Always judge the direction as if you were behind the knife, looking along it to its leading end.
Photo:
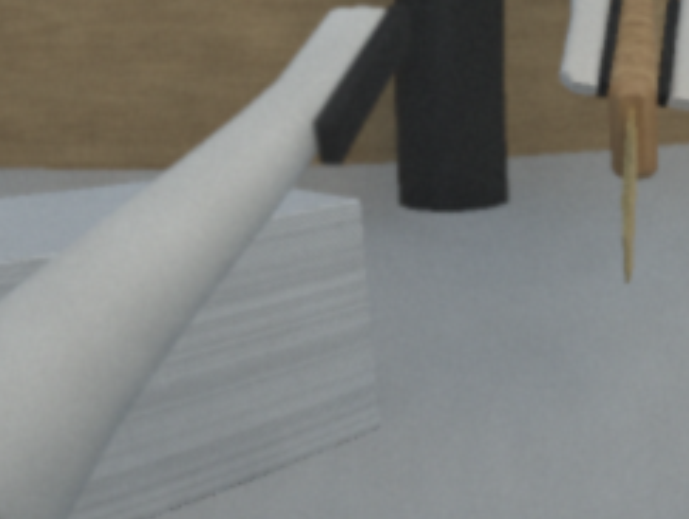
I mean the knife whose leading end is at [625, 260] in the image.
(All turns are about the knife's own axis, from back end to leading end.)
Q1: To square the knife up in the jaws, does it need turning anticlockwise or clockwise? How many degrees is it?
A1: Anticlockwise, 10.9°

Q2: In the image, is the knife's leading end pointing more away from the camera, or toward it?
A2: Toward

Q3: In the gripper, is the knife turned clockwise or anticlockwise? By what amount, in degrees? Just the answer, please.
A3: Clockwise, 10.9°
